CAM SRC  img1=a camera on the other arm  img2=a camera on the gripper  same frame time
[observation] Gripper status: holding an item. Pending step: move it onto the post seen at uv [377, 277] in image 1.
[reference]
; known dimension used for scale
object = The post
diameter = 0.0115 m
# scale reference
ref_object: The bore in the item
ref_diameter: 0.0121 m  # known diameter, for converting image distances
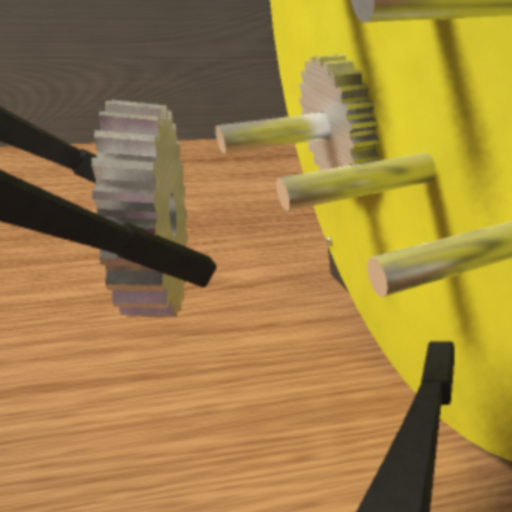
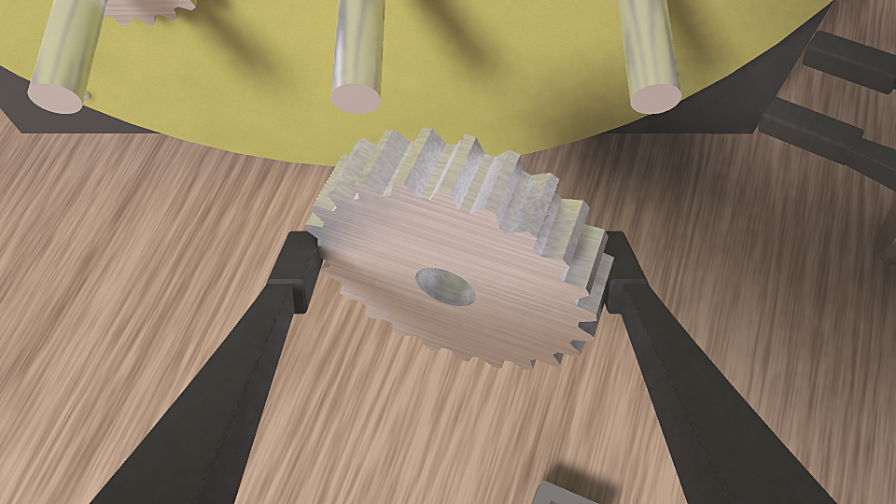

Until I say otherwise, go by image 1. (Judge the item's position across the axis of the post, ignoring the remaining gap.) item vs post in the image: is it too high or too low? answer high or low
high

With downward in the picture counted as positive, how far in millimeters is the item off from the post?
-29 mm

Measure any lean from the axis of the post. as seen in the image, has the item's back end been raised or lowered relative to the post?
it's been raised.

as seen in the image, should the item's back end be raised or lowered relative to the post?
it should be lowered.

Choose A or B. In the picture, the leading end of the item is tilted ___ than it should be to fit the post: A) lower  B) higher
A

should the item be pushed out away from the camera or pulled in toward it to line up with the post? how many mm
pulled in toward the camera, 34 mm

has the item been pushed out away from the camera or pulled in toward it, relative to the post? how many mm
pushed out away from the camera, 34 mm

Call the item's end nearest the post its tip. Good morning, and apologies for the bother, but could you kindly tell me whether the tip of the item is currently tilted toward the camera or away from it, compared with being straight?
Toward

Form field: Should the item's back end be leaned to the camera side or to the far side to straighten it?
The back end should be leaned 15.6° to the camera side.
